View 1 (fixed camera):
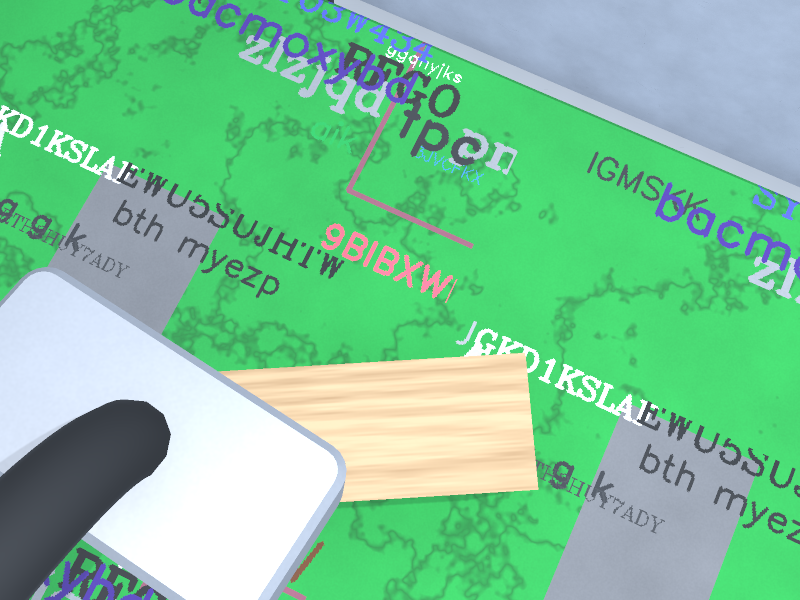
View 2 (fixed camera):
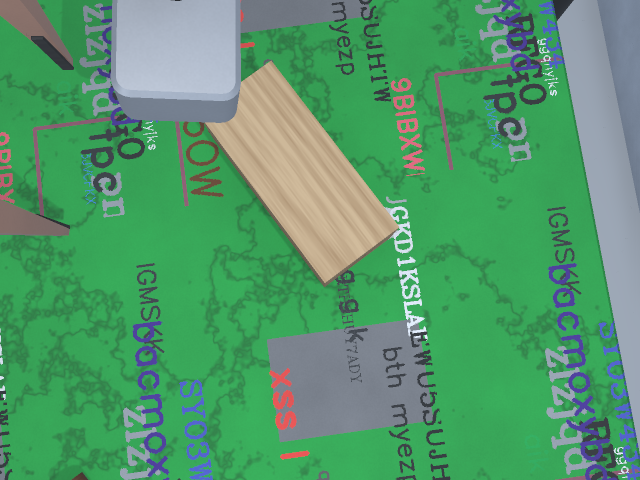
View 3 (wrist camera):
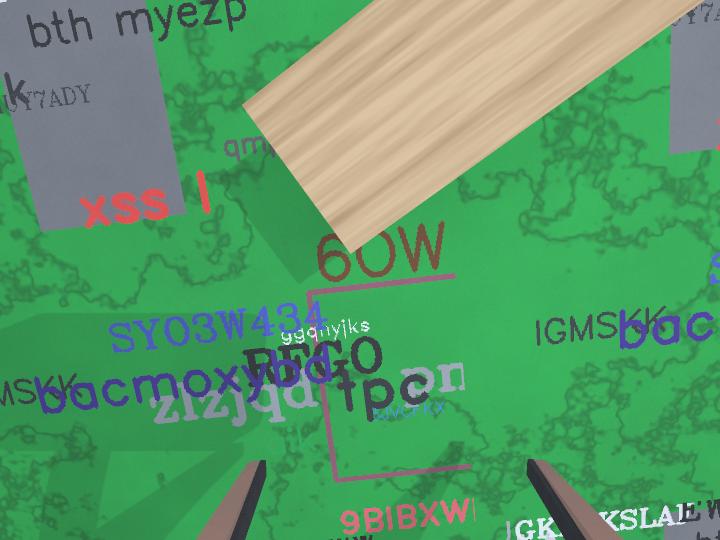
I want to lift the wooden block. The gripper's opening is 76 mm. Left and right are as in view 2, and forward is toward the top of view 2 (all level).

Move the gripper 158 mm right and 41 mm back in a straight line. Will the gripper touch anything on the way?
Yes.
